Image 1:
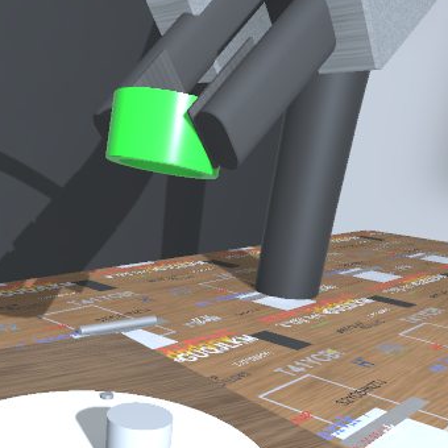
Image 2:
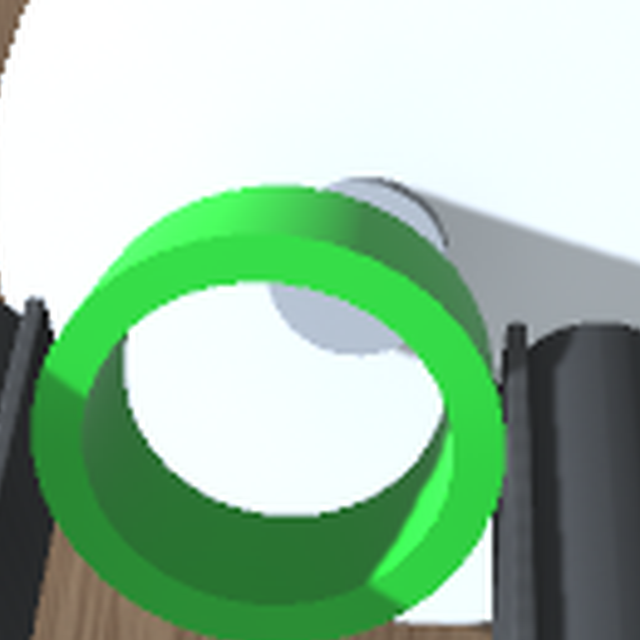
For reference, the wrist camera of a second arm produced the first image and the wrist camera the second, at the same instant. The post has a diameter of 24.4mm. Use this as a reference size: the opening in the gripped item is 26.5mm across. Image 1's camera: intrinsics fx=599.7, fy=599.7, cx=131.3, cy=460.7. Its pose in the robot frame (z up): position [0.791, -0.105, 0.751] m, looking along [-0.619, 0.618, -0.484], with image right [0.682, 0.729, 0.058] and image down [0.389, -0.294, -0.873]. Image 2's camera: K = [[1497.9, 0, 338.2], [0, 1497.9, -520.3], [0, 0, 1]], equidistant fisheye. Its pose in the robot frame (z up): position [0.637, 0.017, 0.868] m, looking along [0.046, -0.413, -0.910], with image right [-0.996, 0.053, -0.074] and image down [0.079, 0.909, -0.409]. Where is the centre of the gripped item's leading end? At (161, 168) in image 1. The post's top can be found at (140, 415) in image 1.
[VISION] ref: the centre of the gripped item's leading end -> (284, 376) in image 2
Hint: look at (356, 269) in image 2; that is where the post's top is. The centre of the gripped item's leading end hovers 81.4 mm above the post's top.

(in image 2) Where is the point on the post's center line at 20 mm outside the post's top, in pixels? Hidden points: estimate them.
(346, 286)
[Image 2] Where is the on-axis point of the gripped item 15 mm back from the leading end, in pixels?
(267, 441)
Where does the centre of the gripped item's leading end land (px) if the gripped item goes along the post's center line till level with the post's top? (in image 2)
(350, 275)
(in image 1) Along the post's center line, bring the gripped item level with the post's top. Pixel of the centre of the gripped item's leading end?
(143, 415)
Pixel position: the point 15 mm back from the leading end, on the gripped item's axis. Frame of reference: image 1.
(170, 111)
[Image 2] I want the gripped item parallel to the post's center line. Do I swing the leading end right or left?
right
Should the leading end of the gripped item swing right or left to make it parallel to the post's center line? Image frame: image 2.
right
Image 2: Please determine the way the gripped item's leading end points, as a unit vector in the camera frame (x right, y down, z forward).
[0.05, 0.25, 0.97]
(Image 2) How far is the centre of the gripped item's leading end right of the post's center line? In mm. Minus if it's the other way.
-0.8
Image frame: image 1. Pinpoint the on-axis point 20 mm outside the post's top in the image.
(143, 363)
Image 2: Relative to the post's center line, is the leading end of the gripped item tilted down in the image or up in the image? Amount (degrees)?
up, 9 deg
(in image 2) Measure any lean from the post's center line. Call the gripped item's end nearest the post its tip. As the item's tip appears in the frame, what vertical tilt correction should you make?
Tip tilted down
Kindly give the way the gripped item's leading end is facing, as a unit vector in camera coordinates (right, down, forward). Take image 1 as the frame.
[-0.16, 0.92, 0.36]
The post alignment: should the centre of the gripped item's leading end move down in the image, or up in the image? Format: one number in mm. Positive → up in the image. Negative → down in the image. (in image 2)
0.7
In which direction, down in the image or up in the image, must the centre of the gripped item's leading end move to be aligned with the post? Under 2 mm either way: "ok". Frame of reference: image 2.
ok
